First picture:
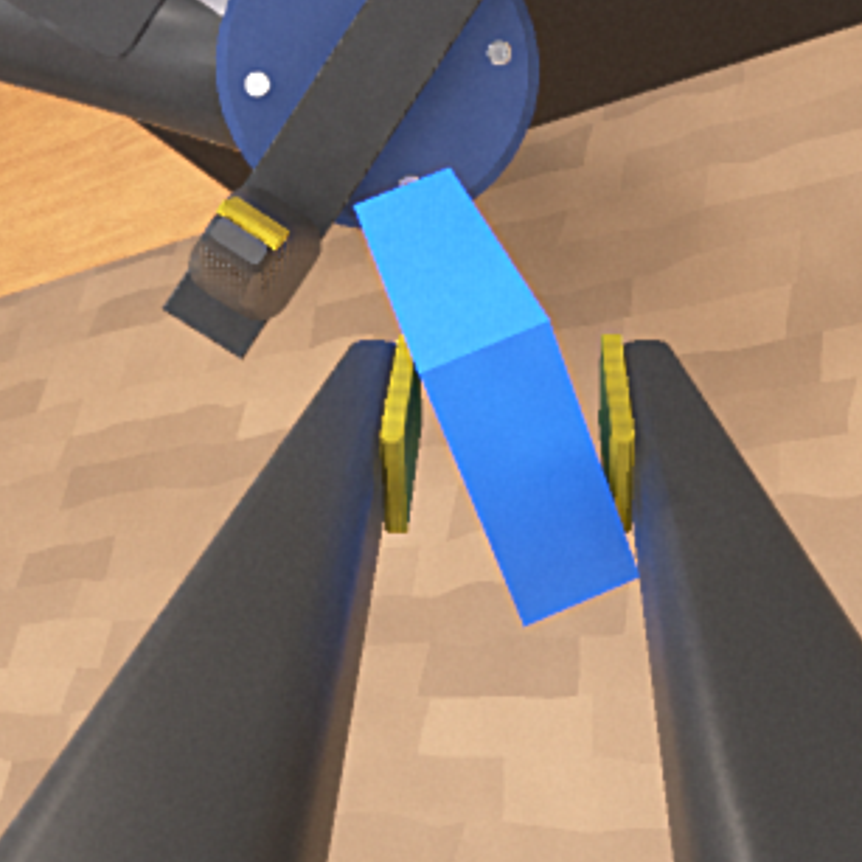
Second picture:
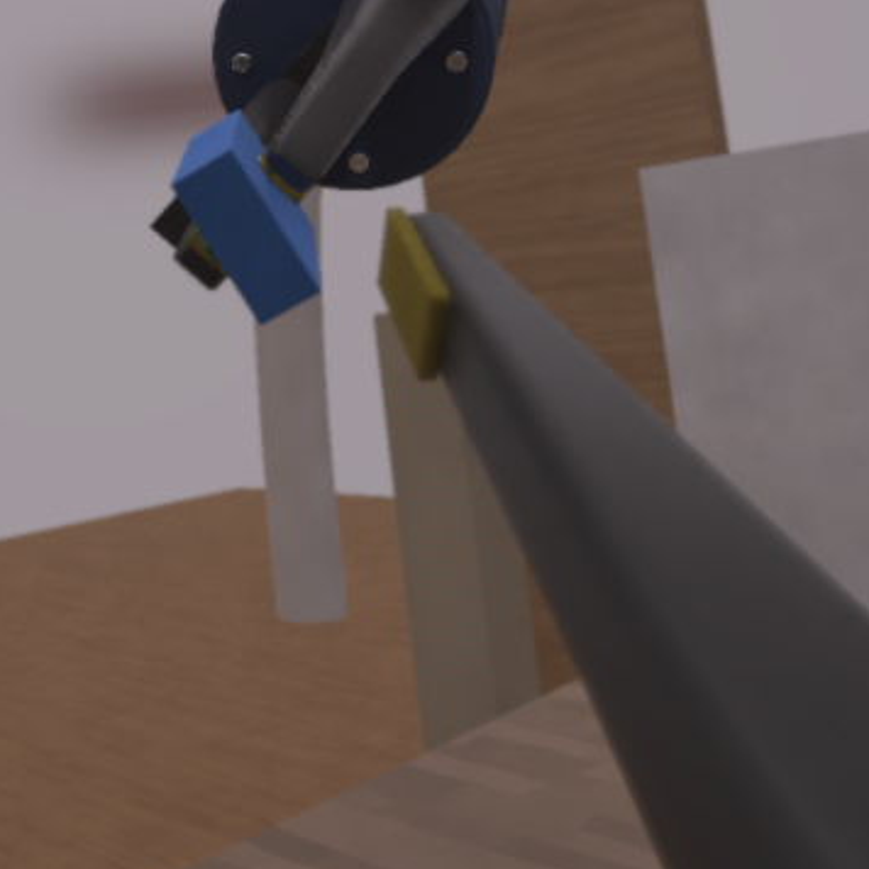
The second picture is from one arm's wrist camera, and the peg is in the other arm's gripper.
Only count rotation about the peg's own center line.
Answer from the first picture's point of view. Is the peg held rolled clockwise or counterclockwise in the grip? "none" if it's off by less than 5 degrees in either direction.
counterclockwise
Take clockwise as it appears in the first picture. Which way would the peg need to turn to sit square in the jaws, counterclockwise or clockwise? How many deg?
clockwise, 19 degrees
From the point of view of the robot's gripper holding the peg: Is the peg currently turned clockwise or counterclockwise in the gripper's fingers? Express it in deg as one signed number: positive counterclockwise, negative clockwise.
19
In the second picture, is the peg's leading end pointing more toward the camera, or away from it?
toward
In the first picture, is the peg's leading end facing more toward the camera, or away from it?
away
